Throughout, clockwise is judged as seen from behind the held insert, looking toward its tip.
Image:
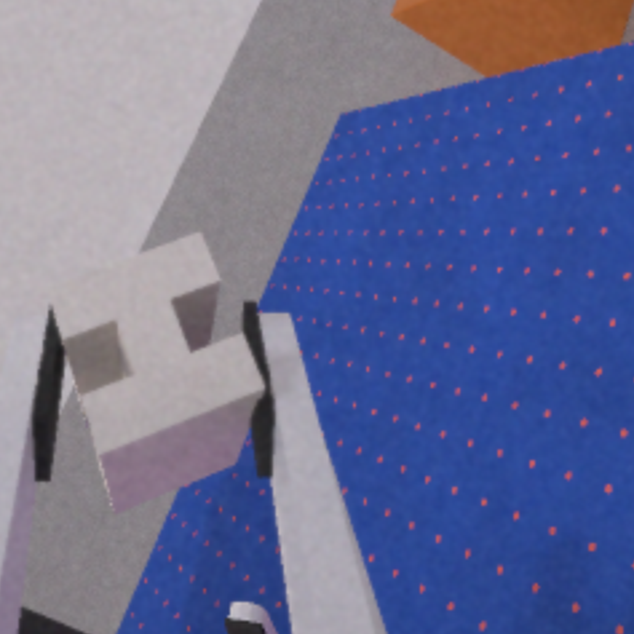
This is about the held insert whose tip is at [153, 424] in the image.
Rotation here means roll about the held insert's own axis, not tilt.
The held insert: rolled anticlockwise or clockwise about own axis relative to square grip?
Anticlockwise
